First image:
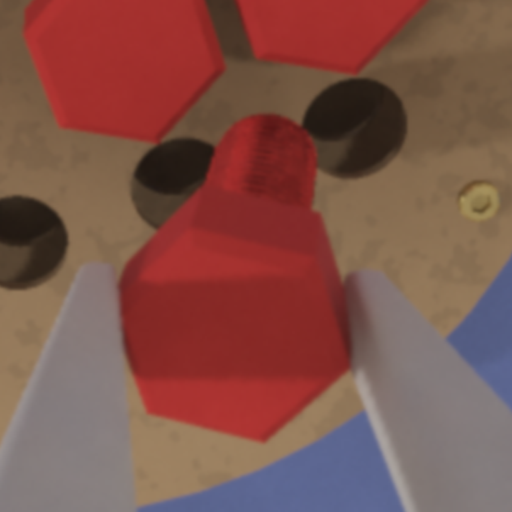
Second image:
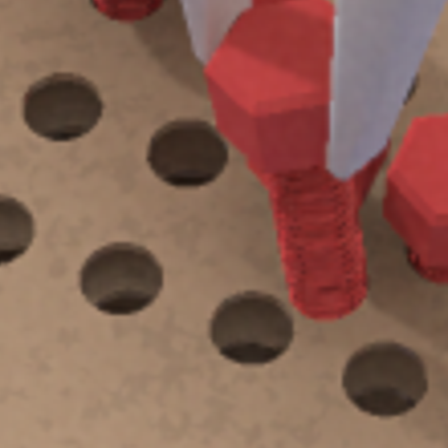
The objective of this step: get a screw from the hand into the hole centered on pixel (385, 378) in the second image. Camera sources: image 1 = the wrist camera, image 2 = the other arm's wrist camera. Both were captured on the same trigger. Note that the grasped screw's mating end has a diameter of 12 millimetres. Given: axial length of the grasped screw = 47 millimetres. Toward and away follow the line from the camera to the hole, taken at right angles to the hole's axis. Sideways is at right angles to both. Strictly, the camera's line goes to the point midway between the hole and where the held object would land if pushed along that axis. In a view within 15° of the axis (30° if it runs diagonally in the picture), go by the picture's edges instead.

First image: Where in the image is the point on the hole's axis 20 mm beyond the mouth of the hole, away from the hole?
[388, 189]
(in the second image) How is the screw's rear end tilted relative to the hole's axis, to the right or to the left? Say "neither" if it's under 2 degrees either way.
Left
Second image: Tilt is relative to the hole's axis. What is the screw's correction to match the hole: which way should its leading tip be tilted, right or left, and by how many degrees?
Left, 9 degrees
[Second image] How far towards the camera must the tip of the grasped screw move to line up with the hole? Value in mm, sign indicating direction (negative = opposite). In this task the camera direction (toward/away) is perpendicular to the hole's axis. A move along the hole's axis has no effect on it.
8
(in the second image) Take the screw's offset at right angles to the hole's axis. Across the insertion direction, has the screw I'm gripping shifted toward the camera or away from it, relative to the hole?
It has shifted away from the camera.
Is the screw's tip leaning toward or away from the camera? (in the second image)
It's leaning toward the camera.
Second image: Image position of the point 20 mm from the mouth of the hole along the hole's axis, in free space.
[393, 309]
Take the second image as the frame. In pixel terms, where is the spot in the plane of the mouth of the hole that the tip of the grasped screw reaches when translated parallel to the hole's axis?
[326, 329]
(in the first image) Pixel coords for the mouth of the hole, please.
[354, 129]
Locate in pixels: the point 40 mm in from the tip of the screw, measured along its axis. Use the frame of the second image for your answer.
[294, 91]
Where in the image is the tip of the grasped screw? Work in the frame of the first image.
[266, 160]
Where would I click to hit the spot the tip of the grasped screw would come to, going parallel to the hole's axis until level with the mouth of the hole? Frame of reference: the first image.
[254, 128]
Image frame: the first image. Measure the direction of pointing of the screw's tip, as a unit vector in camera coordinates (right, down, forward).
[0.20, -0.41, 0.89]
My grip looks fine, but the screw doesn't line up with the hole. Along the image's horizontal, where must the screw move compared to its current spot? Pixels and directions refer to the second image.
To the right of it.
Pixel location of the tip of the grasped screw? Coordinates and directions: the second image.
[329, 291]
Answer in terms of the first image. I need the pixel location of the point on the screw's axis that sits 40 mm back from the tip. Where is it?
[234, 308]
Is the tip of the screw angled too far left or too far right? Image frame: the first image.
Too far right
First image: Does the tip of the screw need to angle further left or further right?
Further left
